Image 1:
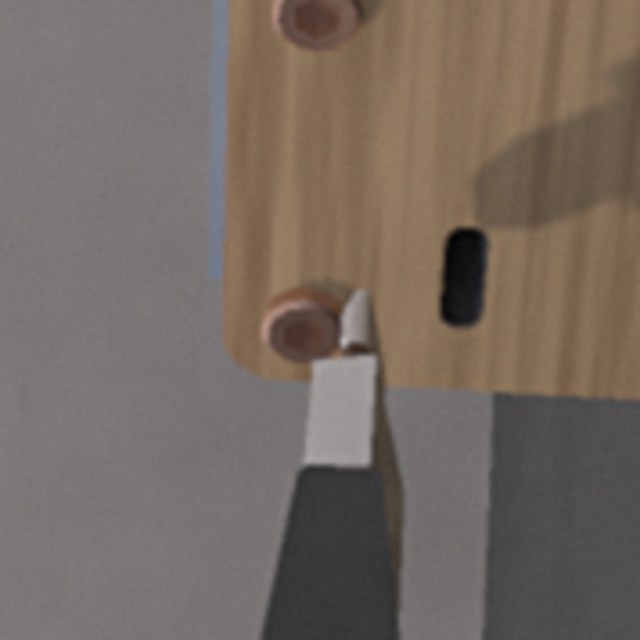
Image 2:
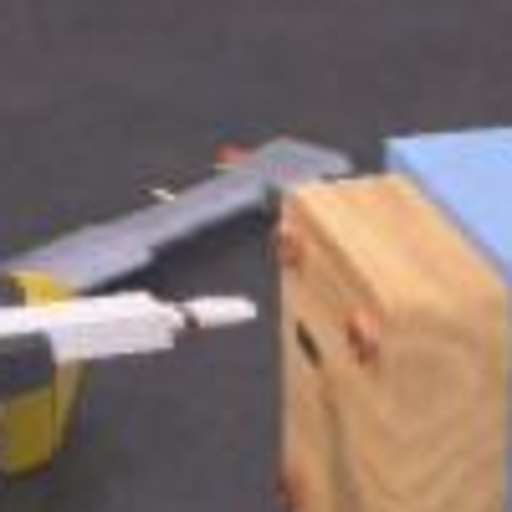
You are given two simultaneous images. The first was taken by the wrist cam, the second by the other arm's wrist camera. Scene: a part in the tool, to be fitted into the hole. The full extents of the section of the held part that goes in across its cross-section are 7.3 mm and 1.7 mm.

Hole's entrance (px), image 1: (464, 278)
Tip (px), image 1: (367, 316)
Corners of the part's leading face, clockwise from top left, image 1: (354, 290), (370, 288), (381, 342), (365, 344)
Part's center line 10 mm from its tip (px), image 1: (359, 431)
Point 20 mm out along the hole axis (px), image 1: (464, 505)
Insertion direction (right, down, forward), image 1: [0.01, -0.48, 0.87]
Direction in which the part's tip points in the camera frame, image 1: [0.02, -0.48, 0.87]
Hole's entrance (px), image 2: (308, 345)
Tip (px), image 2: (250, 308)
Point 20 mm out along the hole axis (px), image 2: (123, 369)
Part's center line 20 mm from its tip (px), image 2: (59, 331)
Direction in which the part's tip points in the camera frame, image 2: [0.98, -0.15, 0.13]
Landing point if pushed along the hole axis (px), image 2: (314, 300)
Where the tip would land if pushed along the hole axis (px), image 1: (371, 245)
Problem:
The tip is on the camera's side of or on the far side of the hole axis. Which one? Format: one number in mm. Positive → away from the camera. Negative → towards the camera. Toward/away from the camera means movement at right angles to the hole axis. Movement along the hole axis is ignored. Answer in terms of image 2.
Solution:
-5
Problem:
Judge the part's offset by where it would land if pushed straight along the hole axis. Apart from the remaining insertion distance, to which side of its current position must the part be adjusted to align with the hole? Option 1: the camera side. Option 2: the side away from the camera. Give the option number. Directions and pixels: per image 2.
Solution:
2
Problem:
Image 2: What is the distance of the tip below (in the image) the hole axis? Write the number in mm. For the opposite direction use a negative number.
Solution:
-5
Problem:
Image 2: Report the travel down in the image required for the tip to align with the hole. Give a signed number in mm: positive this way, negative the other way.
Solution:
5
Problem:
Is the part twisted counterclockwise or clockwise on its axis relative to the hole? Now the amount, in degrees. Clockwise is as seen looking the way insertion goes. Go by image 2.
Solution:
Counterclockwise, 12°
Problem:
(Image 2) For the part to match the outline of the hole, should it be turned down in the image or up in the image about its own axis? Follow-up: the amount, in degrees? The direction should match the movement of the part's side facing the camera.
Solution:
Down, 12°
